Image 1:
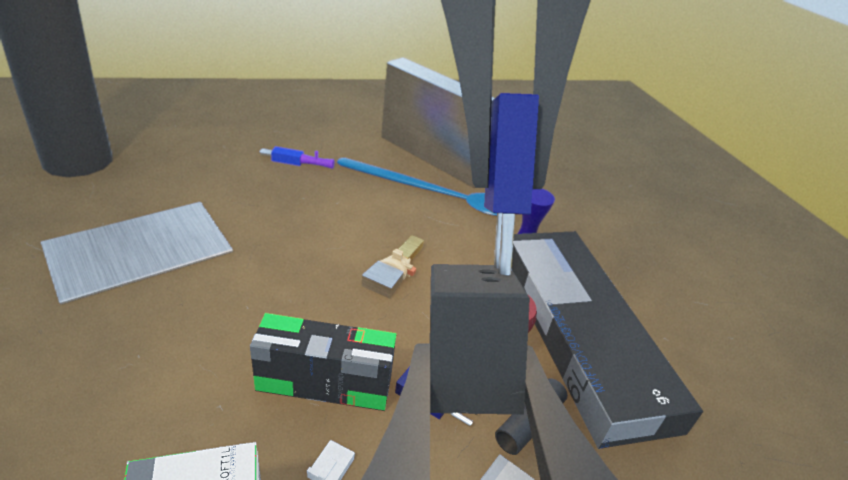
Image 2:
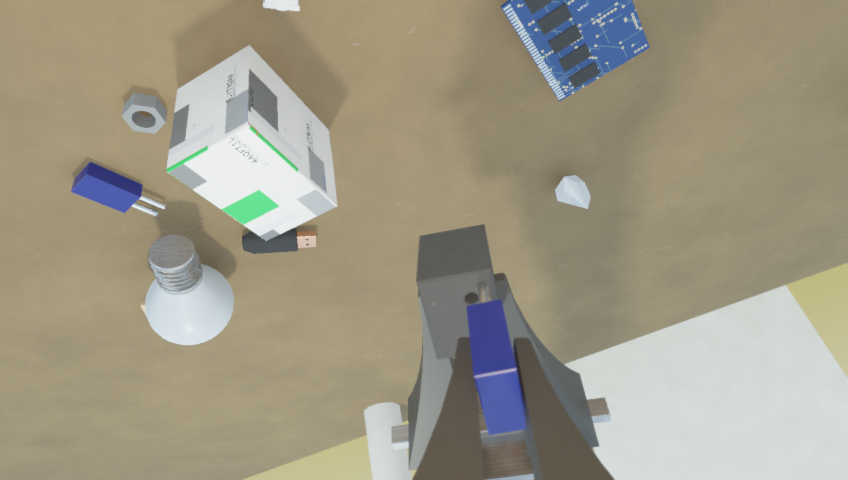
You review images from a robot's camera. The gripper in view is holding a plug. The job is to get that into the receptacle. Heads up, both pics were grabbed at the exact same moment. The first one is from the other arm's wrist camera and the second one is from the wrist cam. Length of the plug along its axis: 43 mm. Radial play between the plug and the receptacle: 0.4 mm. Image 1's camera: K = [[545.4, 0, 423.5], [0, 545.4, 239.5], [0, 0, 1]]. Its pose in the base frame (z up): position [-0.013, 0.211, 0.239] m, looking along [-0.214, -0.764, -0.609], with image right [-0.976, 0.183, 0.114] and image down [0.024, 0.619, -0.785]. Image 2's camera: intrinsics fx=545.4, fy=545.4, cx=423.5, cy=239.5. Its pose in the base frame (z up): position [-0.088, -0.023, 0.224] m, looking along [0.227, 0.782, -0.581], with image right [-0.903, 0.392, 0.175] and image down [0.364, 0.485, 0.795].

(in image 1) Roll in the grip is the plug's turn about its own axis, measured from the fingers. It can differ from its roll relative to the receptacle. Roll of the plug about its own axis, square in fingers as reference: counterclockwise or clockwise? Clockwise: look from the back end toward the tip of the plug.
Counterclockwise
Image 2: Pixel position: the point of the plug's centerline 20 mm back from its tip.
[491, 339]
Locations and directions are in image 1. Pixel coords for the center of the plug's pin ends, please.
[502, 270]
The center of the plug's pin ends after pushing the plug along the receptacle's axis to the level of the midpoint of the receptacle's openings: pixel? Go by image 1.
[502, 272]
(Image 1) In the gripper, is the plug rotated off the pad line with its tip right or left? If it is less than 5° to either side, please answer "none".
none
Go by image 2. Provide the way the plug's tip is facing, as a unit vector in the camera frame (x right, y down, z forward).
[0.01, -0.43, 0.90]
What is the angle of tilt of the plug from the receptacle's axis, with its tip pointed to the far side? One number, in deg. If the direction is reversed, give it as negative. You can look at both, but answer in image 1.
-3
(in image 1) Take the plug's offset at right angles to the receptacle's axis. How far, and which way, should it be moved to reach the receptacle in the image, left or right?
3.1 mm left
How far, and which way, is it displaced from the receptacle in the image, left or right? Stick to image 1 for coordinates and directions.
3.1 mm right
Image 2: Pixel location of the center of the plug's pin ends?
[484, 298]
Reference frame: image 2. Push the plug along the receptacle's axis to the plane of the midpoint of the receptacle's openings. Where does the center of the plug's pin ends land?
[484, 297]
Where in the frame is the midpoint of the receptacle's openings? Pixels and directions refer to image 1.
[489, 275]
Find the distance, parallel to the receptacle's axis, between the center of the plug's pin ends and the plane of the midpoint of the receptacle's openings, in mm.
0.4 mm
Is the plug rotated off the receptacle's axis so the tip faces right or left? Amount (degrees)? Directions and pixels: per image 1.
1° left
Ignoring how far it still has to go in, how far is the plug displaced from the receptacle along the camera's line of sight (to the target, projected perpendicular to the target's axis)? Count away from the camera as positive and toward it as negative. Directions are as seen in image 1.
+4.4 mm
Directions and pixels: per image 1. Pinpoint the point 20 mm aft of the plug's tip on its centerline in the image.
[507, 192]
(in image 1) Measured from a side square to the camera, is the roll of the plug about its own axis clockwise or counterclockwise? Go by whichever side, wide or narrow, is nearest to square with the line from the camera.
Counterclockwise
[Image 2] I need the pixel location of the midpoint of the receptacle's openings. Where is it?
[474, 310]
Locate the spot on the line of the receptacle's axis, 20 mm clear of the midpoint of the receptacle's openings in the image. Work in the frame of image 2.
[478, 356]
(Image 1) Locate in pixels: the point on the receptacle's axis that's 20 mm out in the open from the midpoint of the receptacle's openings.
[492, 195]
